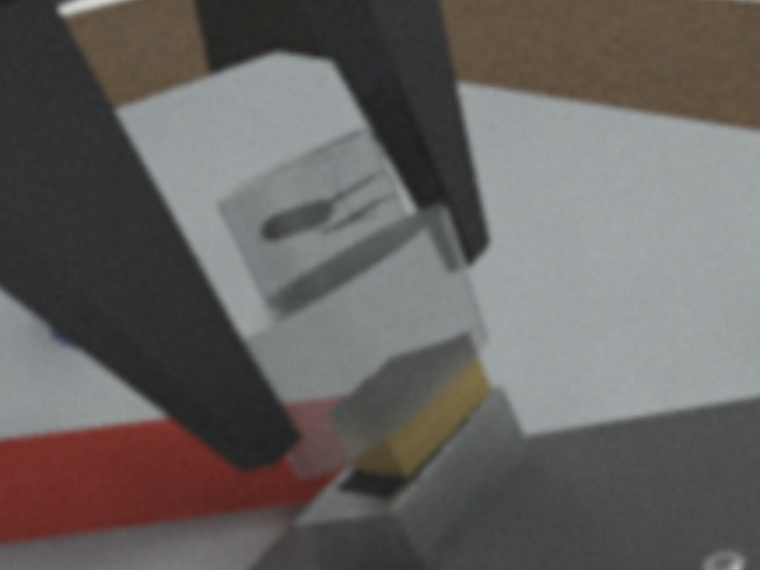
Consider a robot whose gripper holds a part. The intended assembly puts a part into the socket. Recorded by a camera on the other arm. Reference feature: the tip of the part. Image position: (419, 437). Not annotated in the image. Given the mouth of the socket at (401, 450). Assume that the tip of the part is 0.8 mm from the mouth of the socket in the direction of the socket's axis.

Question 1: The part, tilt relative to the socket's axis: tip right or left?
Left
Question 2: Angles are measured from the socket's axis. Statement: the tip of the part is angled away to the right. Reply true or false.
false
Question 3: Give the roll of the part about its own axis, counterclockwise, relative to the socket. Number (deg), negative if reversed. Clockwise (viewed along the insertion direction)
0
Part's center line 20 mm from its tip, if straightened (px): (357, 314)
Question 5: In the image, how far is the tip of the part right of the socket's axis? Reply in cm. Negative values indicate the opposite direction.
0.33
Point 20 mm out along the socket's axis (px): (338, 329)
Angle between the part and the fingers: 5°
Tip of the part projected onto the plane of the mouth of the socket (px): (421, 442)
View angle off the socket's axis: 70°
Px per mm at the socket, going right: 6.8
